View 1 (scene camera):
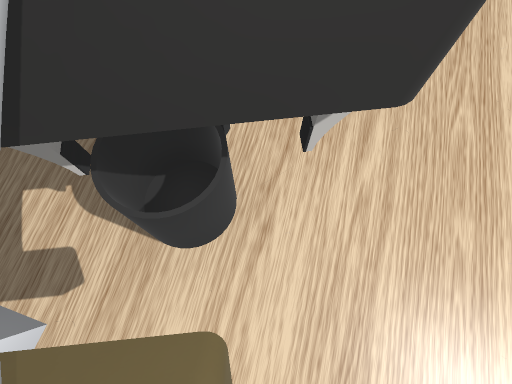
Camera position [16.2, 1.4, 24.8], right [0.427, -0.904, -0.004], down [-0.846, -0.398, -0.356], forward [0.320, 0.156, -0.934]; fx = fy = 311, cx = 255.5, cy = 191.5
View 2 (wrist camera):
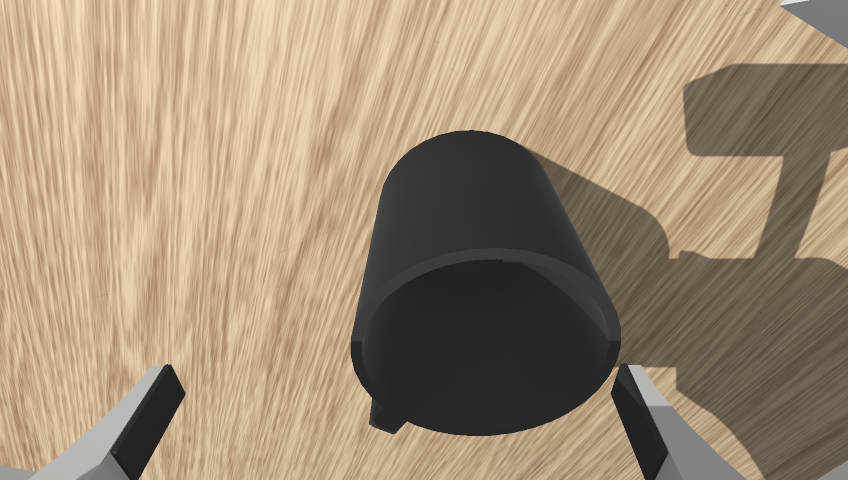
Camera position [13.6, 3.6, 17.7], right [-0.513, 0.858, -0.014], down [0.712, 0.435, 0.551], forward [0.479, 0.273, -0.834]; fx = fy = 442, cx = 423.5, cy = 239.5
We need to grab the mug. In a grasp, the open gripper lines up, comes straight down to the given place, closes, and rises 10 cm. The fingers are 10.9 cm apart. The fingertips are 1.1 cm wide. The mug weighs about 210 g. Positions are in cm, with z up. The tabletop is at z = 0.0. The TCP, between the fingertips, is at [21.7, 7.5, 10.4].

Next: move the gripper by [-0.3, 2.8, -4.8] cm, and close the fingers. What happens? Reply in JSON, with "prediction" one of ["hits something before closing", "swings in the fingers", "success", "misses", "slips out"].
{"prediction": "success"}

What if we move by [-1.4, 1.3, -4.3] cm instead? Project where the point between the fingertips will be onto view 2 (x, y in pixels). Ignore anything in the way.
[459, 260]
